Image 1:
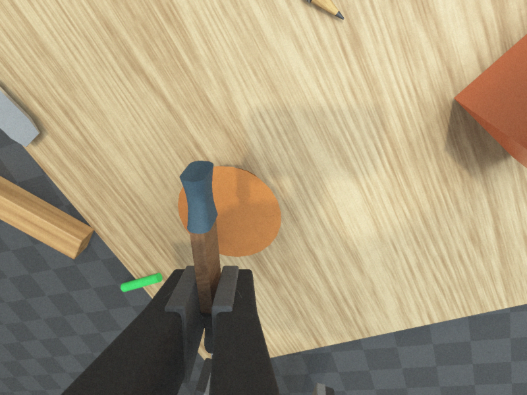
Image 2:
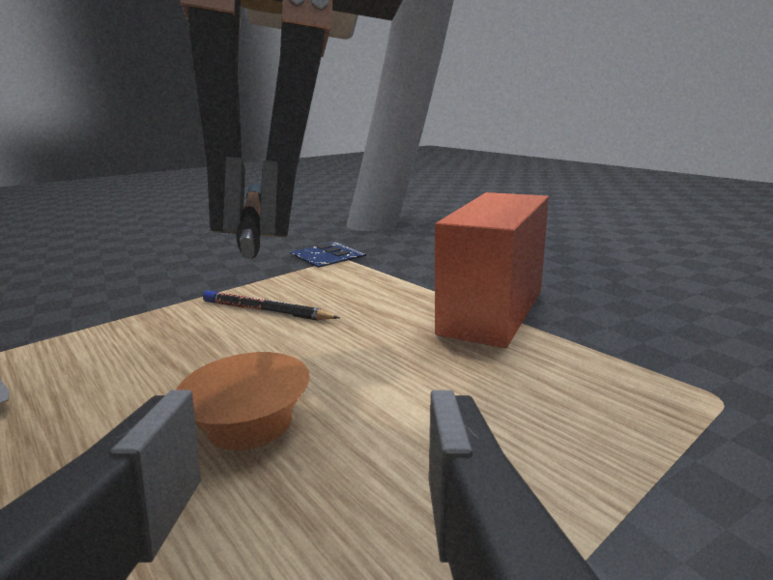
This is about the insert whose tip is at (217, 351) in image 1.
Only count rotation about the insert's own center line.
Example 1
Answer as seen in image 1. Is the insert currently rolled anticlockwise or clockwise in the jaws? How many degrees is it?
clockwise, 9°
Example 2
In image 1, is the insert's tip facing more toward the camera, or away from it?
away
